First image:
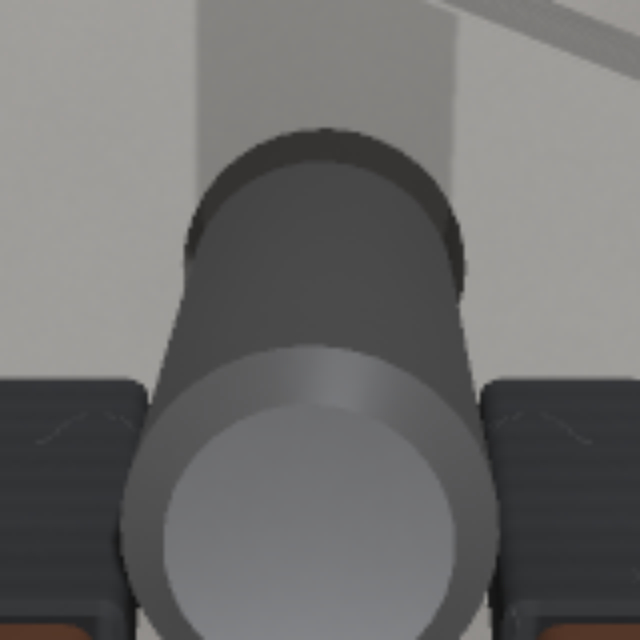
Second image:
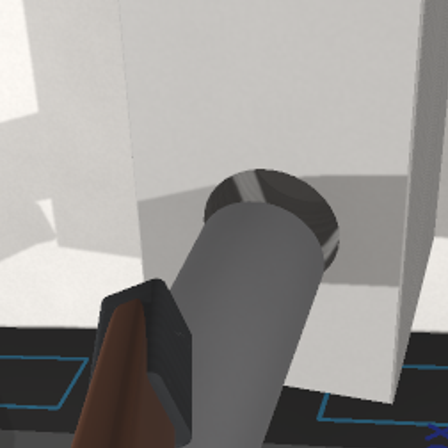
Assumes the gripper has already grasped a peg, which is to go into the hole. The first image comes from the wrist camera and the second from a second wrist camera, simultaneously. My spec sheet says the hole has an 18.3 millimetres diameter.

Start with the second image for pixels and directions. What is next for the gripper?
It's lined up and straight, so slide it straight in.

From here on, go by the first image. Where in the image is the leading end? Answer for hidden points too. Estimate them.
[321, 284]

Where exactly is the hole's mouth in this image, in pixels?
[324, 267]

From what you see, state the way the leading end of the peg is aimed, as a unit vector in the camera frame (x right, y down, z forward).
[0.01, -0.17, 0.99]

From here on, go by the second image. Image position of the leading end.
[264, 247]

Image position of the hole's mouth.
[270, 229]

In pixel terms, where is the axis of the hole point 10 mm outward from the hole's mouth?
[250, 273]

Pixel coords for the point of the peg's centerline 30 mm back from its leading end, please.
[195, 403]

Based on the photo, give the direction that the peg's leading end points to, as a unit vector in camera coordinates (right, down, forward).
[0.29, -0.58, 0.76]

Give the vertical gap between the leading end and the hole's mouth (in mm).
4.0 mm

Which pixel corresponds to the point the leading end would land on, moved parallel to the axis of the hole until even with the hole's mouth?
[272, 230]

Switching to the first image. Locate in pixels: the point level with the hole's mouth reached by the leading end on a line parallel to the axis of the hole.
[321, 270]
